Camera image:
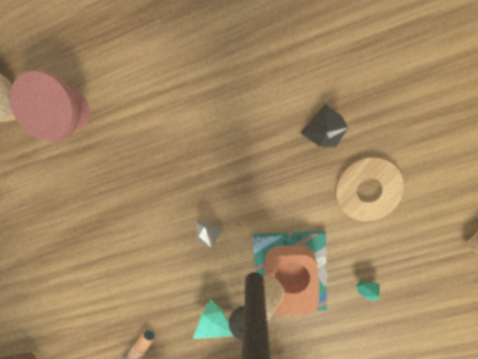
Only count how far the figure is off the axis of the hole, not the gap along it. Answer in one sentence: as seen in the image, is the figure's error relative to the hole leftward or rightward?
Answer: Its error is leftward.

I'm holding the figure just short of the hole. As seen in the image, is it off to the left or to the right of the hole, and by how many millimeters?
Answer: To the left, 14.6 mm

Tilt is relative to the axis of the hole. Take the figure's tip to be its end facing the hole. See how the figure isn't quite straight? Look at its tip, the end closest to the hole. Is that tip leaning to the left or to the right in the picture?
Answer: Right

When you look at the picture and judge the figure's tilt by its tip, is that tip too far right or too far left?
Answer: The tip is too far right.

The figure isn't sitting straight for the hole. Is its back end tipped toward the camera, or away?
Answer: Toward

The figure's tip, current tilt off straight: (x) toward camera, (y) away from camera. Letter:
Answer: y

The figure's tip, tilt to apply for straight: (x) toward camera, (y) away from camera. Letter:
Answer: x
